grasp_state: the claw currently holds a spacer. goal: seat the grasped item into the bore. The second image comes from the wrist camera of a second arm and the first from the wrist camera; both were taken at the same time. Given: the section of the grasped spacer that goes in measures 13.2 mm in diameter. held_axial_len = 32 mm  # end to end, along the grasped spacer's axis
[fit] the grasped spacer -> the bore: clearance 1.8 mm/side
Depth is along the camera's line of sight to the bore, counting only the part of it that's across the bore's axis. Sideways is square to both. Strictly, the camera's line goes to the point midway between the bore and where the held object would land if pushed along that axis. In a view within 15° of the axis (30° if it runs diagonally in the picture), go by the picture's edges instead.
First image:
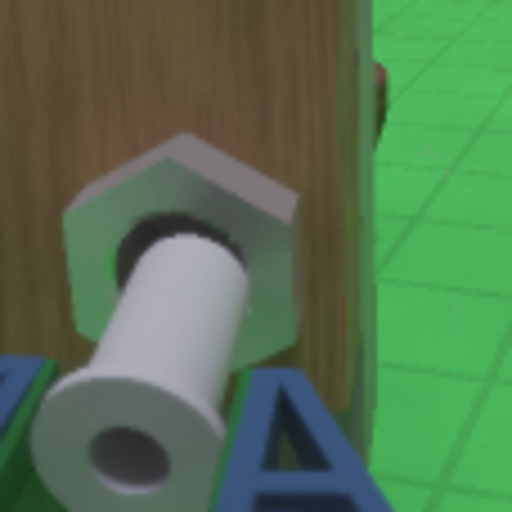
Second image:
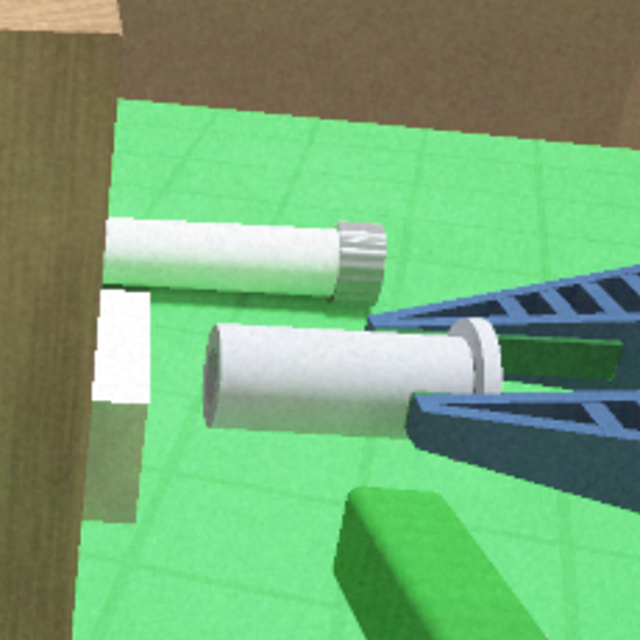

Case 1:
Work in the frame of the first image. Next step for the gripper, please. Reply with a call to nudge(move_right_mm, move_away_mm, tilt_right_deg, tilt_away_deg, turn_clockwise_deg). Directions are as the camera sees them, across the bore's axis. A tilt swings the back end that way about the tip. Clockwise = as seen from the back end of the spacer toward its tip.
nudge(-1.8, 5.1, -2, 0, 0)
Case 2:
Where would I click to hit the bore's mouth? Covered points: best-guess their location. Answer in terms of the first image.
(178, 280)
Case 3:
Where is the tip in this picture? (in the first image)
(191, 288)
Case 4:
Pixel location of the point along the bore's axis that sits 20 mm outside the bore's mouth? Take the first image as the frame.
(136, 365)
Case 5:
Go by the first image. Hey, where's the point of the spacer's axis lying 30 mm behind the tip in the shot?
(133, 446)
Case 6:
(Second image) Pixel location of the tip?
(211, 376)
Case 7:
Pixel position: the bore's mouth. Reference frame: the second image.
(136, 412)
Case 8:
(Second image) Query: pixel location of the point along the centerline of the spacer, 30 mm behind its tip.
(456, 389)
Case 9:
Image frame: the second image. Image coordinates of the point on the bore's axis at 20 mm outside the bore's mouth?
(301, 422)
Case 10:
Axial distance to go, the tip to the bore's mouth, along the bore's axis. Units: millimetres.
9.1 mm
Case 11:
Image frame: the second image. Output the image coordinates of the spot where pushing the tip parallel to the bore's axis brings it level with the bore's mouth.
(138, 371)
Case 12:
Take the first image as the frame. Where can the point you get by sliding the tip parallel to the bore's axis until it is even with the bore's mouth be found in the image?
(207, 254)
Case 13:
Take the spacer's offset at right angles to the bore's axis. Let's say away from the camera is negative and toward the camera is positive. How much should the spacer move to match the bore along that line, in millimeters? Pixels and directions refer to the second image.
+1.9 mm
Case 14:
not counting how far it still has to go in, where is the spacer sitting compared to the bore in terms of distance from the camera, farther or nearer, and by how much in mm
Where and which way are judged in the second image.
farther, 1.9 mm
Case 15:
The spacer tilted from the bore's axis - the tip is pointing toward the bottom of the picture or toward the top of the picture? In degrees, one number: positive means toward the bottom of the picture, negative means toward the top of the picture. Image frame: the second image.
0.0
